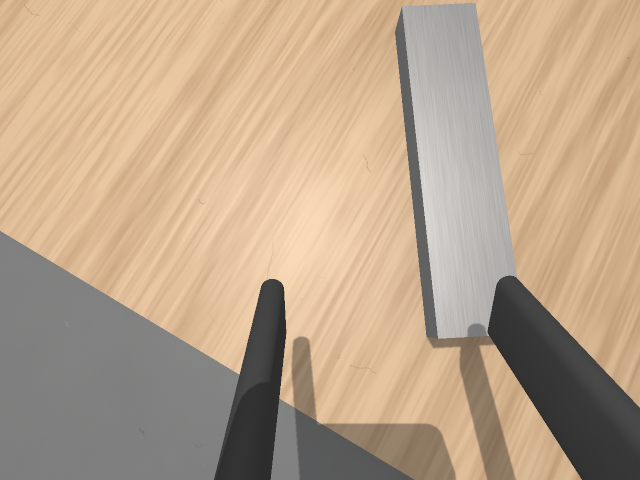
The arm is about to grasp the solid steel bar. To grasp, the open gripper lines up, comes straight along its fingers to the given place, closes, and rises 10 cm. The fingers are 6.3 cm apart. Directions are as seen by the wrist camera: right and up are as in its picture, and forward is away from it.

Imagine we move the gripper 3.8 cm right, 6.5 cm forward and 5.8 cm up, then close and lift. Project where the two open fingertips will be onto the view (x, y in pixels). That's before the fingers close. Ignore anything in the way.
(377, 161) and (511, 159)

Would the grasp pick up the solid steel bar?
Yes

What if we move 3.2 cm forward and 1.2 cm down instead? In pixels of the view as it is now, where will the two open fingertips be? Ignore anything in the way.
(292, 326) and (455, 324)

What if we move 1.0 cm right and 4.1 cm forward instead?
(318, 292) and (472, 290)

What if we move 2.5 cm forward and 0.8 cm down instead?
(291, 318) and (461, 316)

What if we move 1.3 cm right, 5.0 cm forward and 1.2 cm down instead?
(326, 317) and (471, 315)

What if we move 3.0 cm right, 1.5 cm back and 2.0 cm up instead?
(393, 245) and (626, 242)

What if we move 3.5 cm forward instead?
(293, 294) and (452, 291)
